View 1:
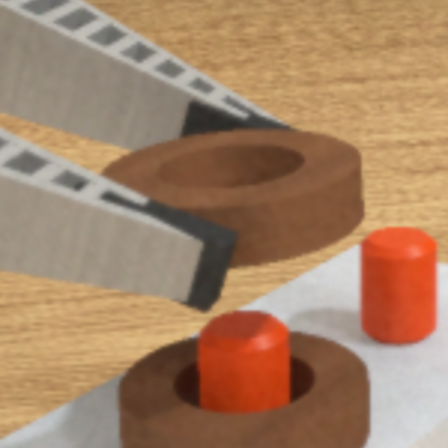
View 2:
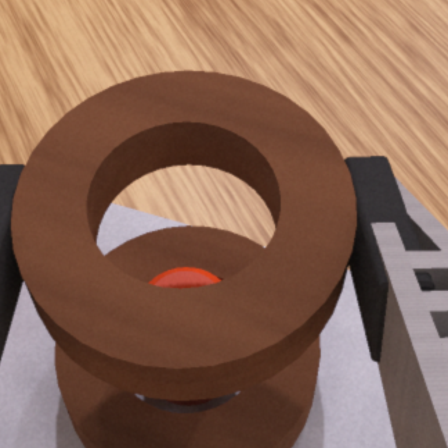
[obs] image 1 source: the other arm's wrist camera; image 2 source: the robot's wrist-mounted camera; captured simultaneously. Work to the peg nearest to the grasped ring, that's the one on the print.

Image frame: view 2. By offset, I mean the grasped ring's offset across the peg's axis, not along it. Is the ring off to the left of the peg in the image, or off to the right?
It's off to the right.
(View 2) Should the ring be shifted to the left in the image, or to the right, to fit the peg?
It should be shifted to the left.
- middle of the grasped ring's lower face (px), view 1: (236, 222)
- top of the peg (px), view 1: (243, 324)
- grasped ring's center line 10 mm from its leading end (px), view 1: (232, 175)
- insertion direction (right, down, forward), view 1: [0.00, 0.97, 0.24]
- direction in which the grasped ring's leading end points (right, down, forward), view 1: [0.05, 0.97, 0.23]
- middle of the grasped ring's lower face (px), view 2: (186, 239)
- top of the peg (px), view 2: (184, 305)
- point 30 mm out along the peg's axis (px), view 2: (176, 211)
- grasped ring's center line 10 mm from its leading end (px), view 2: (184, 206)
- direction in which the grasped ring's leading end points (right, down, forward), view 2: [0.03, 0.65, 0.76]
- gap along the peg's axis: 22.7 mm
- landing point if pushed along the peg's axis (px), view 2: (191, 307)
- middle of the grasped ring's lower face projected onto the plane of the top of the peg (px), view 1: (239, 326)
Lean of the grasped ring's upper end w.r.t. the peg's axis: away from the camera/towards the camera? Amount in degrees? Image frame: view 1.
away, 1 degree
